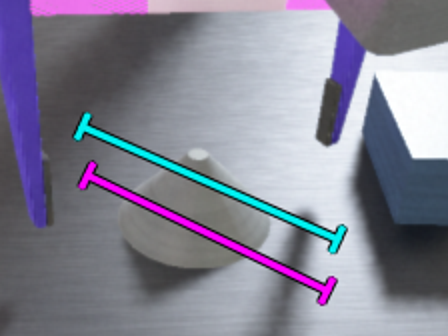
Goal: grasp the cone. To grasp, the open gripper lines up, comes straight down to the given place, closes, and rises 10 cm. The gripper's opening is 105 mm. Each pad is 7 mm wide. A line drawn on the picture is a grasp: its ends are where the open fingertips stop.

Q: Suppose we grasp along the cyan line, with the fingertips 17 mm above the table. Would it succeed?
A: No.
